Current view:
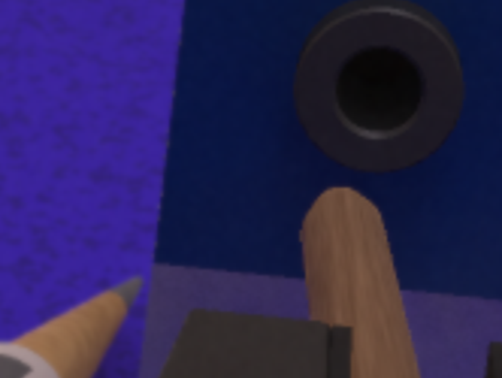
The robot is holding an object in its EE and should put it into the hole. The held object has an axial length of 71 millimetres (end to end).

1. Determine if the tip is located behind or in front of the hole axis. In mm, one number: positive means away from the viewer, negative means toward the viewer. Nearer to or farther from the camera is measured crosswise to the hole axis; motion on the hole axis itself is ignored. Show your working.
Tip at [339, 213], hole at [379, 92]
Gap along the axis ≈ 19.4 mm
Pushed straight in, it lands at [344, 139]
Its miss has a component of 48.5 px away from the viewer
Scale that way ≈ 8.93 px/mm
Offset = 48.5 / 8.93 = 5.4 mm
Answer: 5.4

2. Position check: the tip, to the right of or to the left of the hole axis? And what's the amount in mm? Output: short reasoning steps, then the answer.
Tip at [339, 213], hole at [379, 92]
Gap along the axis ≈ 19.4 mm
Pushed straight in, it lands at [344, 139]
Its miss has a component of 32.3 px to the left
Scale that way ≈ 9.19 px/mm
Offset = 32.3 / 9.19 = 3.5 mm
Answer: 3.5 mm left

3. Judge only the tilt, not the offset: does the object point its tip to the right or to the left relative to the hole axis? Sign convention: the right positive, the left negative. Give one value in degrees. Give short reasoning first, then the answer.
Tip at [339, 213]
20 mm back along its center line: [355, 307]
If it were straight, that would be at [332, 314]
The difference has a component of 23.0 px to the right
At about 12.04 px/mm, that's 23.0 / 12.04 = 1.9 mm
Its tail end leans asin(1.9 / 20) = 5° that way, so its tip points to the left
Answer: -5

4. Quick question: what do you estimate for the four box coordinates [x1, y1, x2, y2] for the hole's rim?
[336, 50, 421, 133]

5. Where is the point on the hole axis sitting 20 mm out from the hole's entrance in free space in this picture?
[378, 162]

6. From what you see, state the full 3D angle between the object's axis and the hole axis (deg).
6
